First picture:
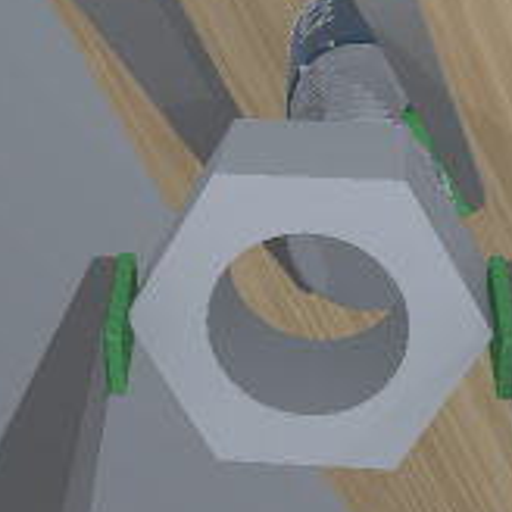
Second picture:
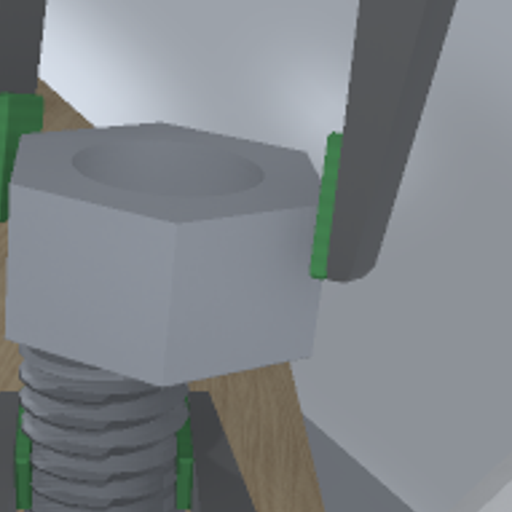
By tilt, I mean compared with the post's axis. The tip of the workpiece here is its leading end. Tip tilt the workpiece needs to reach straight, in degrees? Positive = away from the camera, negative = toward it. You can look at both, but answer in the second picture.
-1.7°
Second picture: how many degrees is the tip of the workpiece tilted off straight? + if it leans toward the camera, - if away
-1.7°
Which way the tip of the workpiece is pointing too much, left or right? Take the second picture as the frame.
It points too much to the left.
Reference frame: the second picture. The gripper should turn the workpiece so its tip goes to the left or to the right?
So the tip goes to the right.
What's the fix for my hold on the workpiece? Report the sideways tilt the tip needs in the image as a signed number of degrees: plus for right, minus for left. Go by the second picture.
3.6°
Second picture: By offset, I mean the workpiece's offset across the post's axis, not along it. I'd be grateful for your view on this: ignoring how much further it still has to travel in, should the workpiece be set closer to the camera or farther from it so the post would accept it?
farther
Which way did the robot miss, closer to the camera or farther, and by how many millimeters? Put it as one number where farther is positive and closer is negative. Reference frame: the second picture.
-2.2 mm
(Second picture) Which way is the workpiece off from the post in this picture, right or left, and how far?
Right, 6.9 mm
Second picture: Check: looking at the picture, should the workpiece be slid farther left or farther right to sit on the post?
Farther left
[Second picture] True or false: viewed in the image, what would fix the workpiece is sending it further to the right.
False
